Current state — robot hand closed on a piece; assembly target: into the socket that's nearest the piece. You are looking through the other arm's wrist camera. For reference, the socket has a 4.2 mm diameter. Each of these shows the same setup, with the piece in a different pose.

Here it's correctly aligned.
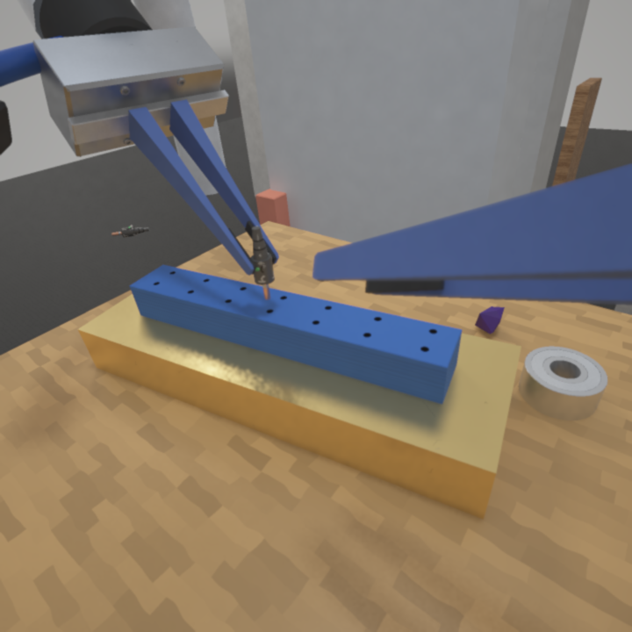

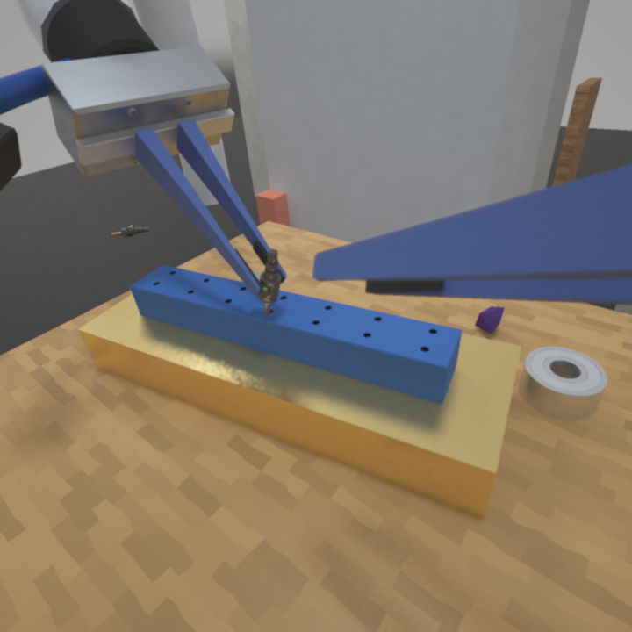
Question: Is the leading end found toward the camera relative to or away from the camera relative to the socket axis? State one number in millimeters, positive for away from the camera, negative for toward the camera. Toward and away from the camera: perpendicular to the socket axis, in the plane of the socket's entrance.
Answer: -2.4
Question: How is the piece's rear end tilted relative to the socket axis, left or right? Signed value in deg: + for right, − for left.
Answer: 12
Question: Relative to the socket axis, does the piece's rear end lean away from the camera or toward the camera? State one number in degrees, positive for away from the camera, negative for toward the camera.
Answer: -10
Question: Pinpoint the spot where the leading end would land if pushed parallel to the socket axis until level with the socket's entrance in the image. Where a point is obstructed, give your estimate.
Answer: (266, 314)

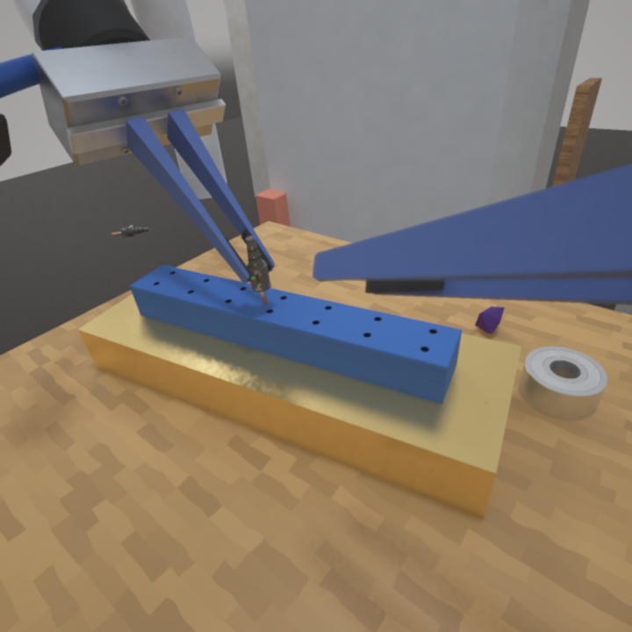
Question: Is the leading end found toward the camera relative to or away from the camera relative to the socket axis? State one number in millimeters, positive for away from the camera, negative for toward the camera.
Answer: 2.6
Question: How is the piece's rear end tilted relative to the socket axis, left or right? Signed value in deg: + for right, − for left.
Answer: -3
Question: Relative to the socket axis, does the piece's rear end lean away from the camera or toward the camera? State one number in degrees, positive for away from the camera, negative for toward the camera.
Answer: -4
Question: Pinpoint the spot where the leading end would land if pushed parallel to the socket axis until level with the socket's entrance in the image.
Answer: (266, 309)

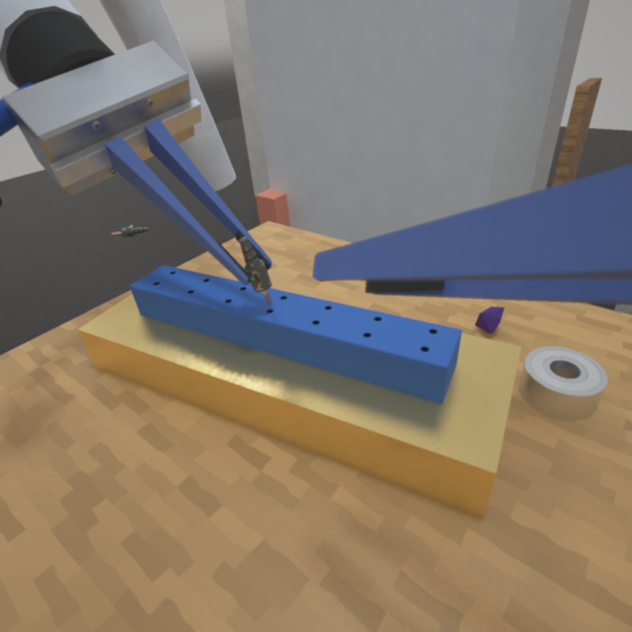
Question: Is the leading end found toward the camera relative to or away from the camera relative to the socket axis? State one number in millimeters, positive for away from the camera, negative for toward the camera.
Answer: 1.4
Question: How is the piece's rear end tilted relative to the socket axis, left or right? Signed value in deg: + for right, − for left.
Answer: -11
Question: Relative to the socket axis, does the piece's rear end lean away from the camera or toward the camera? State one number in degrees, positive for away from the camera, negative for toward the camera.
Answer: -3
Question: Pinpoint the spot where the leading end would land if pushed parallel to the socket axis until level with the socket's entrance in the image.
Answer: (271, 309)
